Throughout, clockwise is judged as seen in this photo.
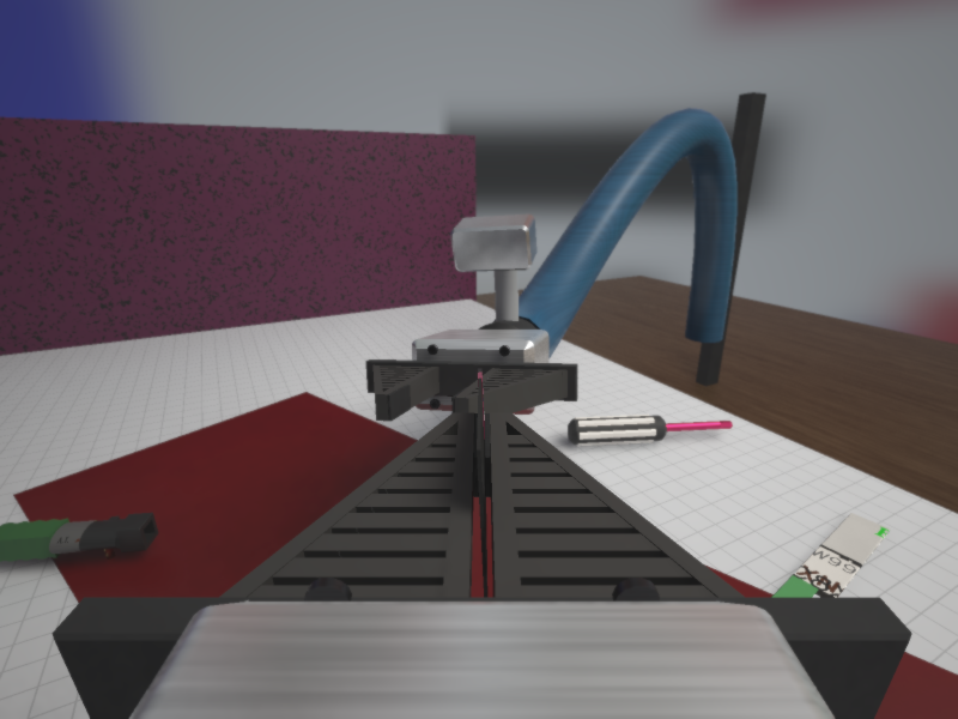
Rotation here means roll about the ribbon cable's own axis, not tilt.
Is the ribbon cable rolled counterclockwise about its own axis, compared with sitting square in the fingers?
Yes

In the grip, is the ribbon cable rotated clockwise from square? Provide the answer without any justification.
No

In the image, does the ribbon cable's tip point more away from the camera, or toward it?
Away
